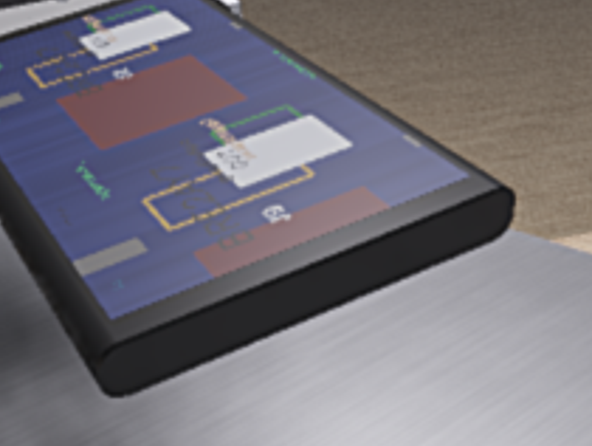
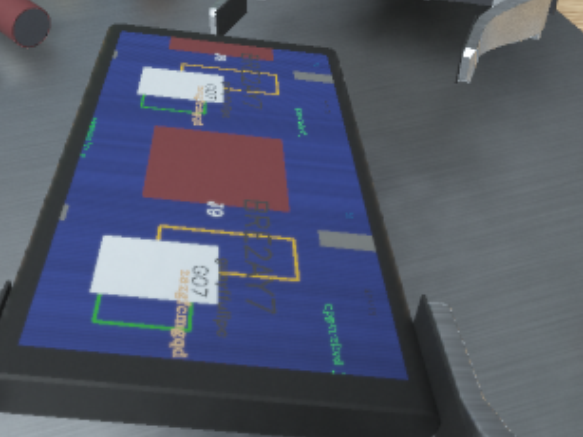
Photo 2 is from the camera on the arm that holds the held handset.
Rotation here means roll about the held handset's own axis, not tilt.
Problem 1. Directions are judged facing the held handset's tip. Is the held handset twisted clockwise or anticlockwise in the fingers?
anticlockwise

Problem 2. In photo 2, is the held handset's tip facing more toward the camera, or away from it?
away

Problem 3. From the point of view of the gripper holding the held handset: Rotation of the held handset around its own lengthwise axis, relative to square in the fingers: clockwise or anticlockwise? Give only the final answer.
clockwise

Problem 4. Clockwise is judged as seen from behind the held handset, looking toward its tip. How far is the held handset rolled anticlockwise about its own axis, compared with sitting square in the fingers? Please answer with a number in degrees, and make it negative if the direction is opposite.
-5

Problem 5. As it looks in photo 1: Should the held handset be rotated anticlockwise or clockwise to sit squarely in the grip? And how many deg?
clockwise, 5°
